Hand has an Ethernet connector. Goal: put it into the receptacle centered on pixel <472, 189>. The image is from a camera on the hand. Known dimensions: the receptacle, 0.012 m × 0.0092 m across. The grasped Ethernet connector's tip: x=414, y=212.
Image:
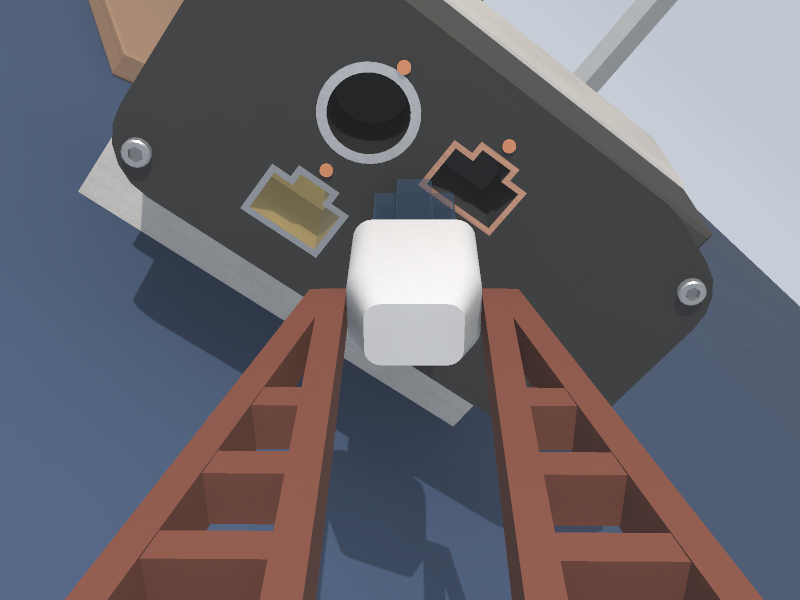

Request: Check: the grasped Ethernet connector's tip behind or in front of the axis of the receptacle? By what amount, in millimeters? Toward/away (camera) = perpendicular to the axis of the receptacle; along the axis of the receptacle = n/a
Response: 3 mm behind
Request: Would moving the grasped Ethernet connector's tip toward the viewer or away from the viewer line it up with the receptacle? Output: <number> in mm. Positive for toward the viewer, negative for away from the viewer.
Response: 3
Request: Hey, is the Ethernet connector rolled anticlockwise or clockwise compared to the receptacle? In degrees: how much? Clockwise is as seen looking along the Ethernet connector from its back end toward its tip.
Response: 37° anticlockwise
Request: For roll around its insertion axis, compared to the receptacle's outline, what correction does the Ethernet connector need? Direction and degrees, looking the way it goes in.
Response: Clockwise 37°
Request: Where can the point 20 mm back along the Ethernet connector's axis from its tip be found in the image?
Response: x=414, y=273
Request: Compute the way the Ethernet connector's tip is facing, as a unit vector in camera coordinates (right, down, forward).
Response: [0.02, -0.49, 0.87]
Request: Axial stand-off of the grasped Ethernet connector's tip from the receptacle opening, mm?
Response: 1 mm
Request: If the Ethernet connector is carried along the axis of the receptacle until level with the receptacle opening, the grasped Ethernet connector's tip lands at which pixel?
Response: x=414, y=209
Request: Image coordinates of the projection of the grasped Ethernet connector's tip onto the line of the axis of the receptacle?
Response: x=472, y=192
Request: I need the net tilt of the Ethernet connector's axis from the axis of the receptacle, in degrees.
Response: 0
